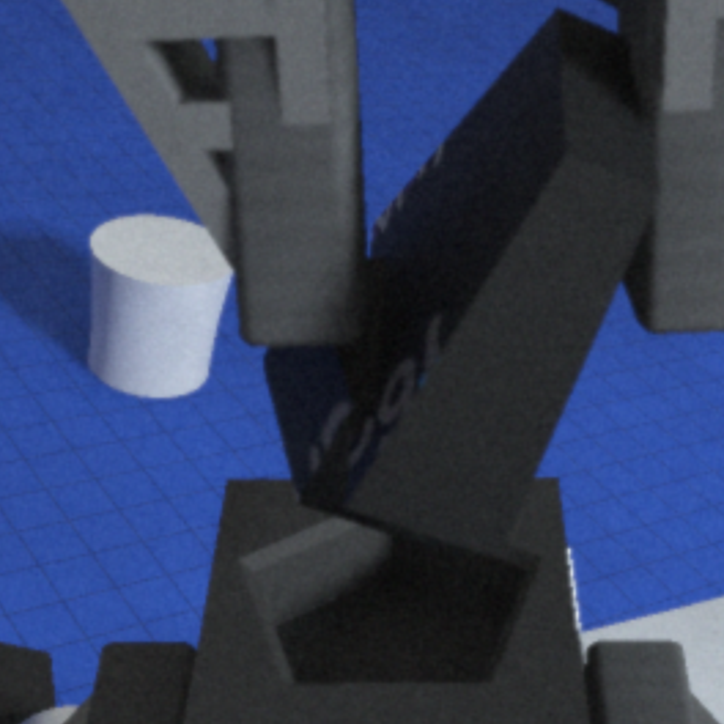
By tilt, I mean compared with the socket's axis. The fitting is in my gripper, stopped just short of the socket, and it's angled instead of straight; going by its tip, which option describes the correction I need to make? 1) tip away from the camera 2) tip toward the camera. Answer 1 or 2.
2
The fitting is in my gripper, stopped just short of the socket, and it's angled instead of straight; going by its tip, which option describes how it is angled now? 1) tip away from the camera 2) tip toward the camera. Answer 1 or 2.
1
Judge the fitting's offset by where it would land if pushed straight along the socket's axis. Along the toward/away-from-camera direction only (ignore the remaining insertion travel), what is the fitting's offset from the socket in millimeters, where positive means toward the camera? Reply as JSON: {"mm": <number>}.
{"mm": -2.4}
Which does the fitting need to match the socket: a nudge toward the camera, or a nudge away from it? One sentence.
It needs a nudge toward the camera.
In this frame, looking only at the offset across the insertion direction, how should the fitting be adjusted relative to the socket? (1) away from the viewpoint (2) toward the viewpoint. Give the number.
2
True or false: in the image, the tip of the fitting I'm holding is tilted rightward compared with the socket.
False
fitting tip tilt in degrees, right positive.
-24
